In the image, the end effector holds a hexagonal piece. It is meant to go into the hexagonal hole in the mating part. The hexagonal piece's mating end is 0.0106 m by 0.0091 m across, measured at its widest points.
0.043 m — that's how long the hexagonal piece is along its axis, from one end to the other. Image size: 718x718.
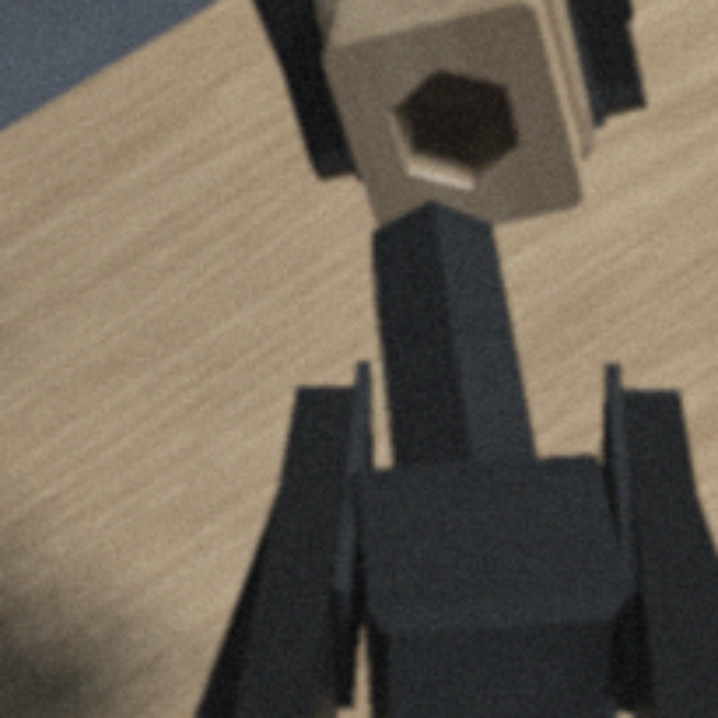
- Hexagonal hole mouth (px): [455, 129]
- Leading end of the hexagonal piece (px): [432, 256]
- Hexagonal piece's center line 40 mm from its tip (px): [492, 659]
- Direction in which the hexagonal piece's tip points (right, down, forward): [-0.10, -0.63, 0.77]
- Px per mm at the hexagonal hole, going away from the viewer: 10.9
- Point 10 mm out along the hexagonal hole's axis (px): [453, 188]
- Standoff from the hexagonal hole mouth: 17 mm
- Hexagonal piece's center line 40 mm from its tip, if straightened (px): [412, 606]
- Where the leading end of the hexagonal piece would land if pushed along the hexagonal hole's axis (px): [438, 149]
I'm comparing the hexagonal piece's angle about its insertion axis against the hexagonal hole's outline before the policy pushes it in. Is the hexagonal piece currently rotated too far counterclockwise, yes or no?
No.
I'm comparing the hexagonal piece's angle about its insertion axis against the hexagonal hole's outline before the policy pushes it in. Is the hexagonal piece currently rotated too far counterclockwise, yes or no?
No.
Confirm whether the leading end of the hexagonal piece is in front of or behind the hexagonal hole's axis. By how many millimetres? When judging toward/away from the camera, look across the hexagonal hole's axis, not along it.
Behind, 2 mm
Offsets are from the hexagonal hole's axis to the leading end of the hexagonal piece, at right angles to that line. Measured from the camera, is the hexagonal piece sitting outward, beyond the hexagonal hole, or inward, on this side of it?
Outward
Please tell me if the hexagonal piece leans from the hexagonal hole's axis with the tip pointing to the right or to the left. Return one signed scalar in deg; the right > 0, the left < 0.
-7.1
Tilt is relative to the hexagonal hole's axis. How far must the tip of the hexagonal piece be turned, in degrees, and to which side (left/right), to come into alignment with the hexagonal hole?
7.1 degrees, right
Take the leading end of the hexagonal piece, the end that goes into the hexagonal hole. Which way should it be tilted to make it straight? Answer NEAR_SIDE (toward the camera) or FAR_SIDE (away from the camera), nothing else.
FAR_SIDE
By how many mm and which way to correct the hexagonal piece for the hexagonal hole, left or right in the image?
1 mm right
